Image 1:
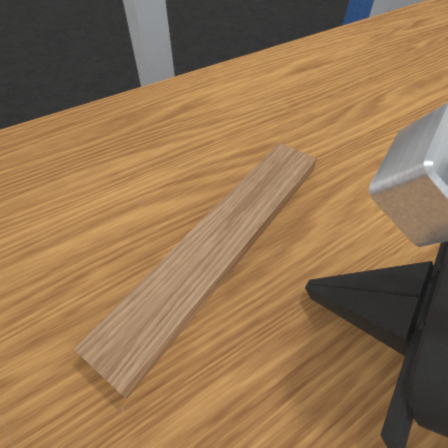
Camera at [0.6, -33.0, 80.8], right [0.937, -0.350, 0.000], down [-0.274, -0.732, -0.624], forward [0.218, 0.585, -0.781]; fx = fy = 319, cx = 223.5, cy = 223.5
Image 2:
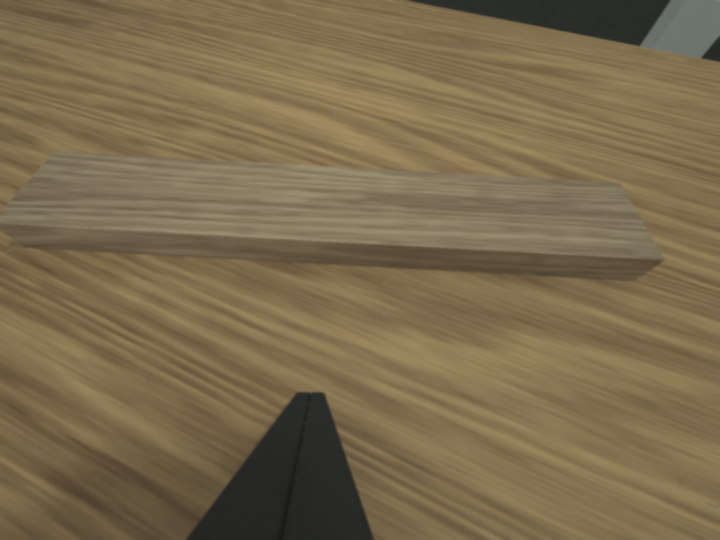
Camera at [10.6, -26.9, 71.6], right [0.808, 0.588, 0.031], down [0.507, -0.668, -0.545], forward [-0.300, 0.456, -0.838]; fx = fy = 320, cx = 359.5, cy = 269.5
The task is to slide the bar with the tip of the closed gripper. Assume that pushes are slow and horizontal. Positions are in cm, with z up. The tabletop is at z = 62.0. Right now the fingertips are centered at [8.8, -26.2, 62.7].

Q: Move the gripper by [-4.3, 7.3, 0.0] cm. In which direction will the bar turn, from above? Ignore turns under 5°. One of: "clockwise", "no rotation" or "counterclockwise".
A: counterclockwise

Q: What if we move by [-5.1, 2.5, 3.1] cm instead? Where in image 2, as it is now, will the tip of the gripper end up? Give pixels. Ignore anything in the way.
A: [211, 175]
